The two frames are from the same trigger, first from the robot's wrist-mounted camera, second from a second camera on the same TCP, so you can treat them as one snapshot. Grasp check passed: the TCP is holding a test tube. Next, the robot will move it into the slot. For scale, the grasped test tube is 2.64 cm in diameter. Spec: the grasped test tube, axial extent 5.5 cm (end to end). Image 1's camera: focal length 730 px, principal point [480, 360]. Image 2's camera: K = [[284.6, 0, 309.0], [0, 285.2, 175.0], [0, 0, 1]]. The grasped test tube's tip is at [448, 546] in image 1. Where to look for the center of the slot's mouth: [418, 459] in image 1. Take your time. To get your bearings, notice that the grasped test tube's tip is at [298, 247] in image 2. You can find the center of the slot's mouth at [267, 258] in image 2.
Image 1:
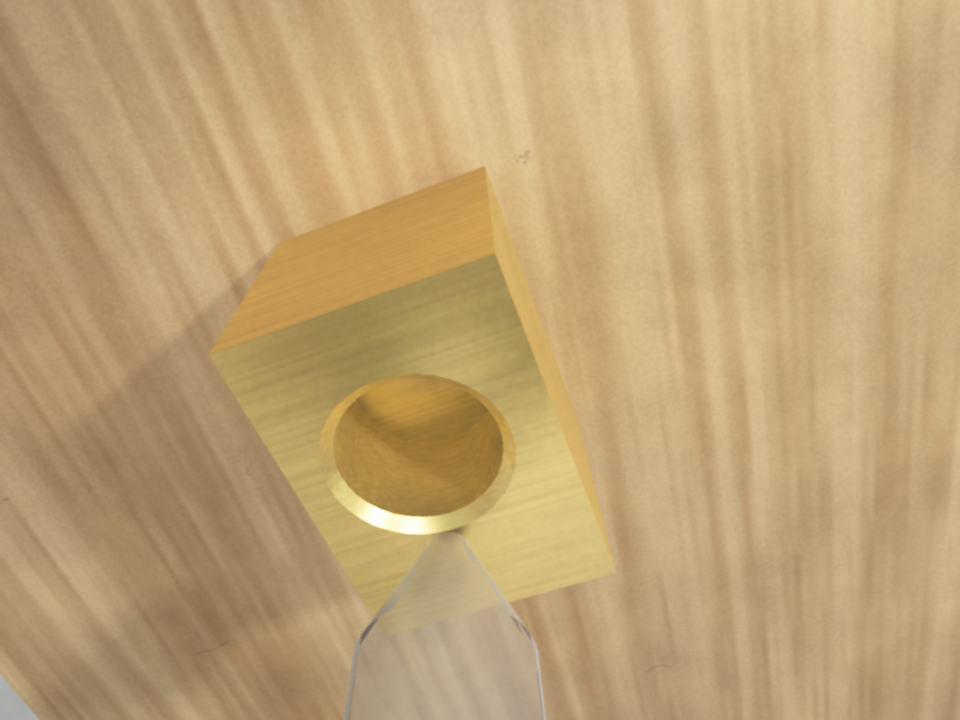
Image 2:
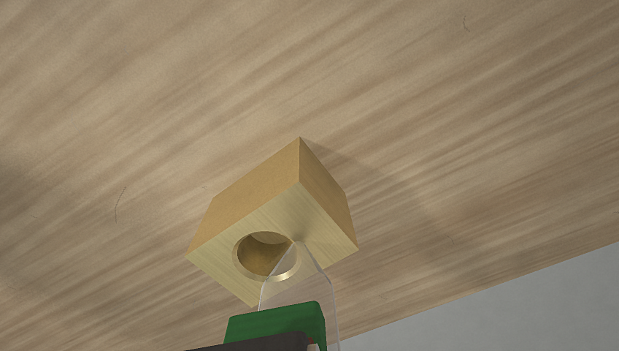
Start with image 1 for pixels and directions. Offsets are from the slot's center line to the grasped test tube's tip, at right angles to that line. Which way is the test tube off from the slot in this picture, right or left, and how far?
Right, 5.7 mm

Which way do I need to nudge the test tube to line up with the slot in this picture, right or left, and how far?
Left, 5.7 mm

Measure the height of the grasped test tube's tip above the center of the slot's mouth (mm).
2.7

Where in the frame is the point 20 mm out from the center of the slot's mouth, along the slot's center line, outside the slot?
[410, 546]

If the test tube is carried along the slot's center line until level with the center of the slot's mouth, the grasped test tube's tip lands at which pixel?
[448, 535]

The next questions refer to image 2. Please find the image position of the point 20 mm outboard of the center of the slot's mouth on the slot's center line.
[261, 295]

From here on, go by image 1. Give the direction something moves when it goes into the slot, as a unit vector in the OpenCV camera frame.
[-0.02, -0.49, 0.87]

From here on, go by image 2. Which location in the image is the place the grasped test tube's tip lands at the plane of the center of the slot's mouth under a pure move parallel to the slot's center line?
[298, 242]

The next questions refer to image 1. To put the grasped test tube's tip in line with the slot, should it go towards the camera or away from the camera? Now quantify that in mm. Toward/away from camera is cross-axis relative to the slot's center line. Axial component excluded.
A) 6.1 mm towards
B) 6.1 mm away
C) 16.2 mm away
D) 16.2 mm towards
D

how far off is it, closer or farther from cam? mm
farther, 16.2 mm

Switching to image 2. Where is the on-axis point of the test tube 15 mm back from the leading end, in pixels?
[297, 274]

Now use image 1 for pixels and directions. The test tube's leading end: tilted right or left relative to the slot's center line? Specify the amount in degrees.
0 degrees

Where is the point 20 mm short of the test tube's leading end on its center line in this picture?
[446, 642]

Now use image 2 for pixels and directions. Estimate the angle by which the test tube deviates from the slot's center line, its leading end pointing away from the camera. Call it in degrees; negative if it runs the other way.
0

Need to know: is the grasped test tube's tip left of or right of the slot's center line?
right

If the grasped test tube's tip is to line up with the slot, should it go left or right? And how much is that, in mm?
13.6 mm left
